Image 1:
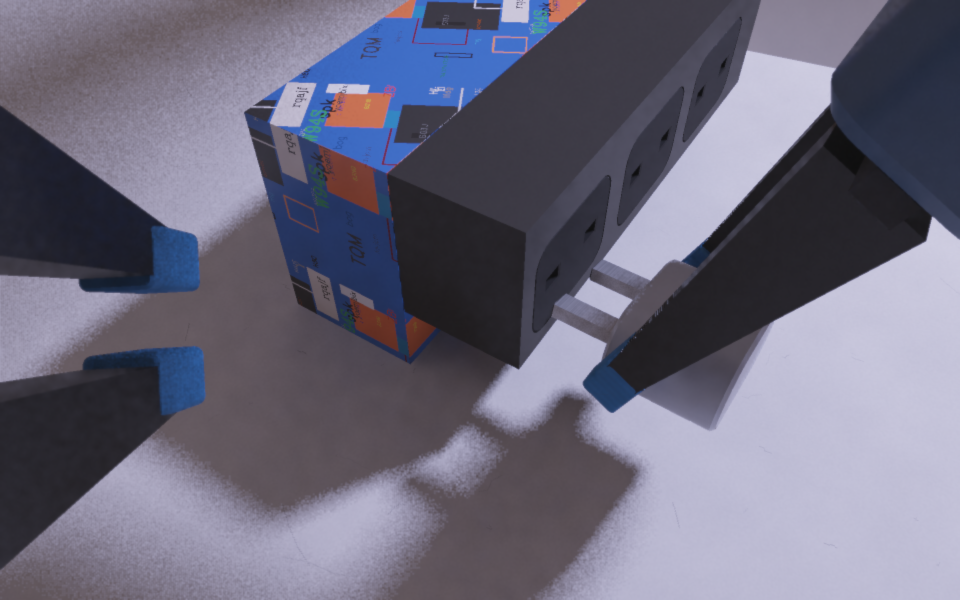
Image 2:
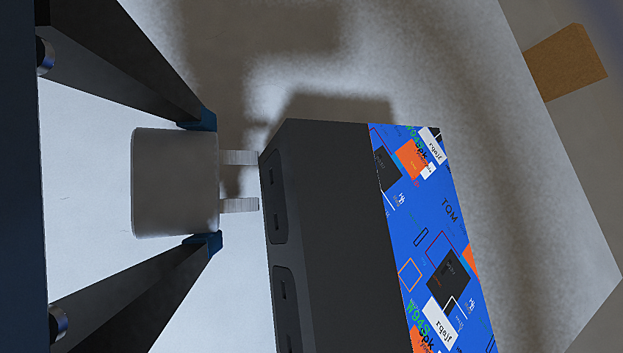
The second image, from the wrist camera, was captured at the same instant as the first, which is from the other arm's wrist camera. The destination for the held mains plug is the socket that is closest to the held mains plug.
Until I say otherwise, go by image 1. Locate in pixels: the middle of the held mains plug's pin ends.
(576,285)

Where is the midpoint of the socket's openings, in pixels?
(572,254)

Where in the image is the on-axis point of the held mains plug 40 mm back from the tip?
(716,351)

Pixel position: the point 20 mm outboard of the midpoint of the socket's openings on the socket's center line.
(637,282)

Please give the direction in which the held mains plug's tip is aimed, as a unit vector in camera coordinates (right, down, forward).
[-0.83, -0.42, 0.38]

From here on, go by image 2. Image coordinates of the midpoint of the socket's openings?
(273,198)

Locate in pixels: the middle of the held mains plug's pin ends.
(258,180)

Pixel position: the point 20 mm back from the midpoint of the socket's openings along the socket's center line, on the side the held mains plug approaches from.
(229,201)

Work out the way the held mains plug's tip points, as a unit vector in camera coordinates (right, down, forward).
[0.90, -0.01, 0.43]

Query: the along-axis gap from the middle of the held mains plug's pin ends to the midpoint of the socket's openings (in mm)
6 mm

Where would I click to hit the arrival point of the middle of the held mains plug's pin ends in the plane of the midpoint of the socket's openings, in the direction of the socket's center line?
(271,180)

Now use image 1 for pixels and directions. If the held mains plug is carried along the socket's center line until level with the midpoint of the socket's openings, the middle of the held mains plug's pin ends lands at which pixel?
(556,276)

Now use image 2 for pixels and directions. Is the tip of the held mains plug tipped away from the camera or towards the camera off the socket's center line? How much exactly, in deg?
Towards, 0.2°

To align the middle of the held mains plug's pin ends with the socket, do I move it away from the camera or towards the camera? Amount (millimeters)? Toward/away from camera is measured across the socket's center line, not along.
Towards, 3 mm

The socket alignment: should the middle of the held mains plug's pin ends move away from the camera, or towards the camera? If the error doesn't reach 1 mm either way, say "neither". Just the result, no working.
Towards

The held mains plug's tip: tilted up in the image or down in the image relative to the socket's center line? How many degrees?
Down, 1.4°

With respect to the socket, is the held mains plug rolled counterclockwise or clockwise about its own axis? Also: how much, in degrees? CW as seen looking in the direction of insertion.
Clockwise, 13.3°

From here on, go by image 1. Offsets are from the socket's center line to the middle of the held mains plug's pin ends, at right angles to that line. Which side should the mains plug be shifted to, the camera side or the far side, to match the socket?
The far side, 5 mm.

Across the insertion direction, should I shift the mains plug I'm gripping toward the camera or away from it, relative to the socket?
I should shift it away from the camera.

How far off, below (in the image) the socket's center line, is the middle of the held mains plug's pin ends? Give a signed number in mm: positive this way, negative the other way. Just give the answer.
7
